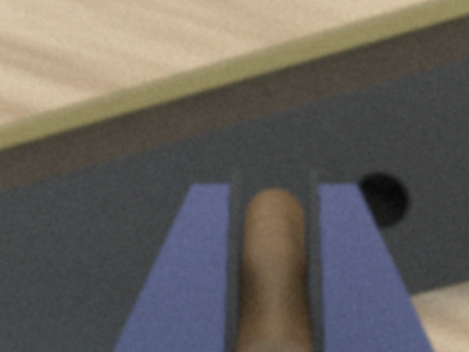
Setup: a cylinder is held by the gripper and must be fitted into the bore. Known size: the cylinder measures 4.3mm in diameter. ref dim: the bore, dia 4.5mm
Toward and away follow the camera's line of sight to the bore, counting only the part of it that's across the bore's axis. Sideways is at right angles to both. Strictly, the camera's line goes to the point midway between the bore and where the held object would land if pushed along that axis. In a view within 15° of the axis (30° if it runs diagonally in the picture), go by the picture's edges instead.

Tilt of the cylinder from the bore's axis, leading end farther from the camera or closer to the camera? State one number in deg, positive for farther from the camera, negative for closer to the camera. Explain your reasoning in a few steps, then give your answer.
Leading end at (274, 217)
20 mm back along its center line: (274, 301)
If it were straight, that would be at (227, 302)
The difference has a component of 19.7 px closer to the camera
At about 15.55 px/mm, that's 19.7 / 15.55 = 1.3 mm
Its tail end leans asin(1.3 / 20) = 4° that way, so its leading end points farther from the camera
Answer: 4
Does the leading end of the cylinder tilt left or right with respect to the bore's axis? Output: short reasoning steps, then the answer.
Leading end at (274, 217)
20 mm back along its center line: (274, 301)
If it were straight, that would be at (227, 302)
The difference has a component of 42.9 px right
At about 16.18 px/mm, that's 42.9 / 16.18 = 2.7 mm
Its tail end leans asin(2.7 / 20) = 8° that way, so its leading end points left
Answer: left
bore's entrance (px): (379, 202)
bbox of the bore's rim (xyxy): [352, 175, 407, 229]
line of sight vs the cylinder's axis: 15°
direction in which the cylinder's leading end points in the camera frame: [0.00, -0.06, 1.00]
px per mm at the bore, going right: 12.4
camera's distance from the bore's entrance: 13.2 cm
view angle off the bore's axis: 15°
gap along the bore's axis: 12.0 mm
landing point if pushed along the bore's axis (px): (295, 178)
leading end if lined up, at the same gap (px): (366, 244)
